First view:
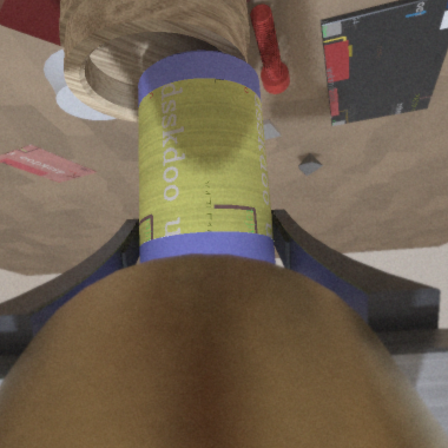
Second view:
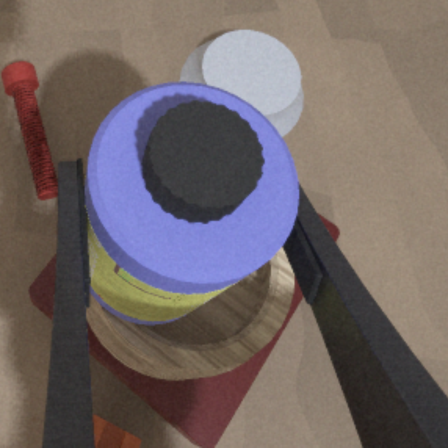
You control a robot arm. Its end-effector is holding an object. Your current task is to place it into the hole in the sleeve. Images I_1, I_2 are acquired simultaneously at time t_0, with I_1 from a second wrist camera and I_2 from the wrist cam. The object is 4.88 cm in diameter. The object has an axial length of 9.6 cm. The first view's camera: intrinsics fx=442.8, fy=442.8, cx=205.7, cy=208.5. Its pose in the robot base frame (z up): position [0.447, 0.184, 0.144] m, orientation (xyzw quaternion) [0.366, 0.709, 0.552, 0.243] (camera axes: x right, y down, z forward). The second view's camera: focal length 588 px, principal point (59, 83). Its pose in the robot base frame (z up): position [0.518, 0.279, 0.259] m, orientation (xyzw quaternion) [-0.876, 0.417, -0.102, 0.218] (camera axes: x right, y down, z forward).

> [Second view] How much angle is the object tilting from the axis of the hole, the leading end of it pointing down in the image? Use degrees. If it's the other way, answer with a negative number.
0
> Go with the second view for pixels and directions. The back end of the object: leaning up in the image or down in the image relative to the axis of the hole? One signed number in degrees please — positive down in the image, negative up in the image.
0
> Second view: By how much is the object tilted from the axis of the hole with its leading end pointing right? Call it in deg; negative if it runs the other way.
-1
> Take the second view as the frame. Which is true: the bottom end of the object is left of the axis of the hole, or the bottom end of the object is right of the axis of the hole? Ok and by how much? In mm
16.3 mm left
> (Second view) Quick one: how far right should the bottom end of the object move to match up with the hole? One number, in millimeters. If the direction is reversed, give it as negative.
16.3
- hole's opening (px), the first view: (158, 81)
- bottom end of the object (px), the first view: (198, 83)
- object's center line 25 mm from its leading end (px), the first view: (201, 140)
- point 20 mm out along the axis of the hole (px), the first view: (159, 126)
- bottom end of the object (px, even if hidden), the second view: (144, 251)
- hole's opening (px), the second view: (190, 256)
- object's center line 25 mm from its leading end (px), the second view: (155, 234)
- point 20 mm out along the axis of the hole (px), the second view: (202, 243)
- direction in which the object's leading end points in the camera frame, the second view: [-0.01, 0.47, 0.88]
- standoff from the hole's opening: 1.3 mm
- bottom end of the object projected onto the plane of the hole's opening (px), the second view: (144, 252)
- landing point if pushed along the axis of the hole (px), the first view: (198, 80)
